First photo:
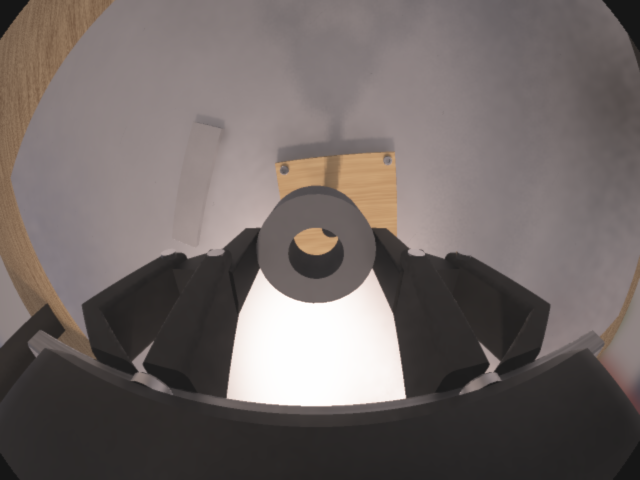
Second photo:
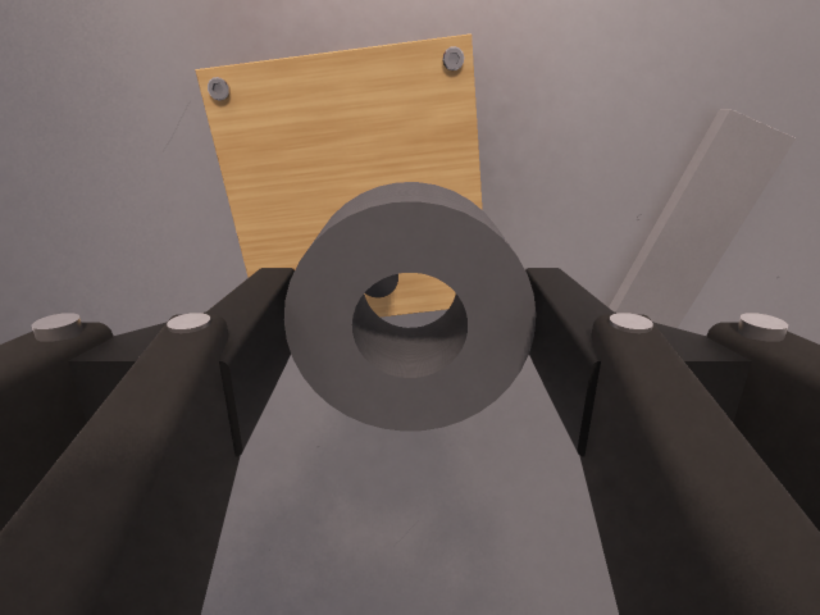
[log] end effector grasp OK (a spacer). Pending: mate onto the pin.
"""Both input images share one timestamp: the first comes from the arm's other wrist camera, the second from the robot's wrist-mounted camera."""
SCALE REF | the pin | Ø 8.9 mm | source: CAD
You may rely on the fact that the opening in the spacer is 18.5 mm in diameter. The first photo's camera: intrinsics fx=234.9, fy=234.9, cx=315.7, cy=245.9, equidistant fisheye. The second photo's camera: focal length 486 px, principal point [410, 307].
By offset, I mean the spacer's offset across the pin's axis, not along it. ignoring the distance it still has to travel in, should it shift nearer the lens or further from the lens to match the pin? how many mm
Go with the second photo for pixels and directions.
further from the lens, 0.9 mm

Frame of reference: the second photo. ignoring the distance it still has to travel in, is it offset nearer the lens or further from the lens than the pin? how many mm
nearer the lens, 0.9 mm

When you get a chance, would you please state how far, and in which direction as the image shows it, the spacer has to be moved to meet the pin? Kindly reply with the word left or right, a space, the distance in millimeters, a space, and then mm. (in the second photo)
left 6.7 mm
